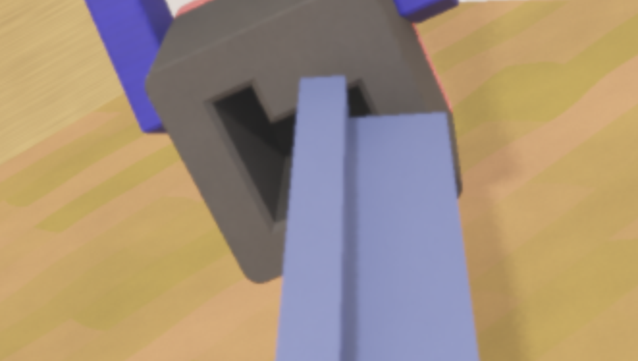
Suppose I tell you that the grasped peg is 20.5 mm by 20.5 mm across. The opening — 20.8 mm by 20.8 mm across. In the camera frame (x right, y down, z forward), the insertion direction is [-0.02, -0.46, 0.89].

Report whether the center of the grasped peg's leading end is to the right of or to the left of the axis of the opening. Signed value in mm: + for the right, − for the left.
+10.4

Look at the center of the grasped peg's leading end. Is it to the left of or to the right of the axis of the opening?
right

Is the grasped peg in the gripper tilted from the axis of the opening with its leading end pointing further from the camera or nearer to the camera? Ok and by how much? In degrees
3° nearer

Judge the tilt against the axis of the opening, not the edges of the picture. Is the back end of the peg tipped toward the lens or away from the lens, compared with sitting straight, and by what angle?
Away from the lens, 3°

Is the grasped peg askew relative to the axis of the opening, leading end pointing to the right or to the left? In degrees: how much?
1° left

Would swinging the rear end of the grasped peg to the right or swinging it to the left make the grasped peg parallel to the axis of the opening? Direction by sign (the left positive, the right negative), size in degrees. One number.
+1

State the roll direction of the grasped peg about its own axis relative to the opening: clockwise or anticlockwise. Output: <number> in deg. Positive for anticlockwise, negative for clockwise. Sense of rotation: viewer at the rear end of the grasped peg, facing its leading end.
-21

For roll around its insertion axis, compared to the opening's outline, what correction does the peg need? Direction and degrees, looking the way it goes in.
Counterclockwise 21°

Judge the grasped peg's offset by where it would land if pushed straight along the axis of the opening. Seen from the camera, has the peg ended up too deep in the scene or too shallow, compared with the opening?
Too shallow

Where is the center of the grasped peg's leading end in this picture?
(376, 140)

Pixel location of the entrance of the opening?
(306, 138)

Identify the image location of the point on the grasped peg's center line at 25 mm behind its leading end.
(378, 210)

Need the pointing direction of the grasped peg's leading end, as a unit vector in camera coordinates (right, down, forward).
[-0.04, -0.51, 0.86]

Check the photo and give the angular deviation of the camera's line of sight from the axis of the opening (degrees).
18

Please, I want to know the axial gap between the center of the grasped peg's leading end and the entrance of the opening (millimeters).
2.3

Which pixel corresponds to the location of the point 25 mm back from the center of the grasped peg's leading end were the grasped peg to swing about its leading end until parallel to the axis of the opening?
(376, 199)

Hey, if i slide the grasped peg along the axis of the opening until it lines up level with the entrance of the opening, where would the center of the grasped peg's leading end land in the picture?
(376, 135)
